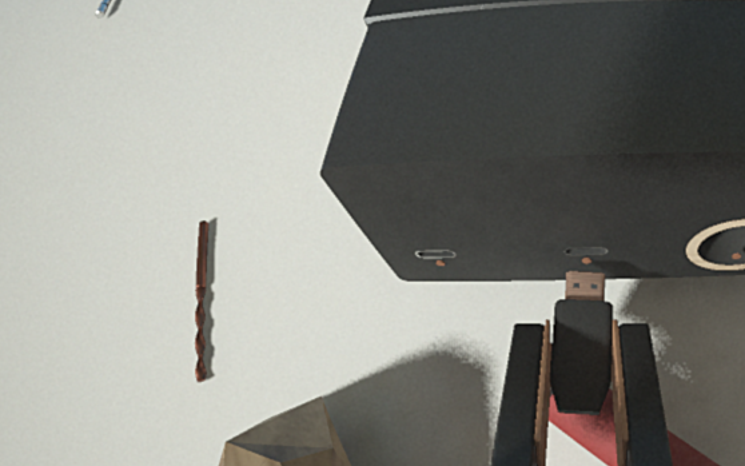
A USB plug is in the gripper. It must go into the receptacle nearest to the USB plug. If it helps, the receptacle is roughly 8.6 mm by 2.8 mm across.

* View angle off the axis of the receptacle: 63.0 degrees
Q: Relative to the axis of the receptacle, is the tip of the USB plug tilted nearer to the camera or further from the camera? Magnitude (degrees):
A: Nearer, 1.4 degrees
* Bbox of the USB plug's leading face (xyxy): [566, 270, 605, 276]
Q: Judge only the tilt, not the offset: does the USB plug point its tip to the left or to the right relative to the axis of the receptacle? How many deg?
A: Right, 2.8 degrees
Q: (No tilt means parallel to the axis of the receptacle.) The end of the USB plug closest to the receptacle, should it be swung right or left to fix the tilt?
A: It should be swung left.
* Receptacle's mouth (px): (585, 251)
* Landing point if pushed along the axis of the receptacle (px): (585, 251)
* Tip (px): (585, 273)
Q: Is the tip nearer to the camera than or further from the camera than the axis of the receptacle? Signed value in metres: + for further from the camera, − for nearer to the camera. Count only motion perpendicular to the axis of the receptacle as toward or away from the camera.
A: 0.0000
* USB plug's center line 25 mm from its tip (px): (579, 390)
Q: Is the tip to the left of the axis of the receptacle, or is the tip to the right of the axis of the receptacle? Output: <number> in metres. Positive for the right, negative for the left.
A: 0.0000
